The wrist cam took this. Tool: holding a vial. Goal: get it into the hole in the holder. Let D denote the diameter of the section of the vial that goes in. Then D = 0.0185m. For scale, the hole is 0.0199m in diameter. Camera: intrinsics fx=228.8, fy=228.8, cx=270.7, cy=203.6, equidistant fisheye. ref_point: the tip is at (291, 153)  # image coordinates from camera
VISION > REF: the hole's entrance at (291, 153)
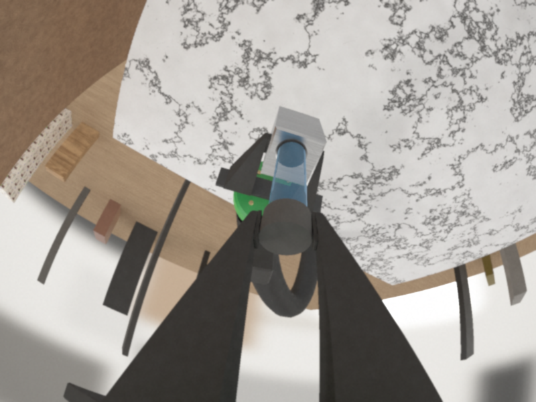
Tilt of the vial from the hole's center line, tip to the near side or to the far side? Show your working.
Tip at (291, 153)
50 mm back along its center line: (287, 204)
If it were straight, that would be at (290, 201)
The difference has a component of 3.5 px to the far side
At about 1.62 px/mm, that's 3.5 / 1.62 = 2.2 mm
Its rear end leans asin(2.2 / 50) = 3° that way, so its tip points to the near side
=> Near side
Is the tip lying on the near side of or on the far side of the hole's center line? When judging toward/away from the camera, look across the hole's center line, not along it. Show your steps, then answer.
Tip at (291, 153), hole at (291, 153)
Gap along the axis ≈ 4.3 mm
Pushed straight in, it lands at (291, 151)
Its miss has a component of 2.4 px to the near side
Scale that way ≈ 1.32 px/mm
Offset = 2.4 / 1.32 = 1.8 mm
=> Near side
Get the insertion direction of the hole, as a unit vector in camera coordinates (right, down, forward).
[0.08, -0.63, 0.77]
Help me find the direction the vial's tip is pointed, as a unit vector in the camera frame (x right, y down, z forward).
[0.11, -0.66, 0.74]
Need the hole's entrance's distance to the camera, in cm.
15.6 cm
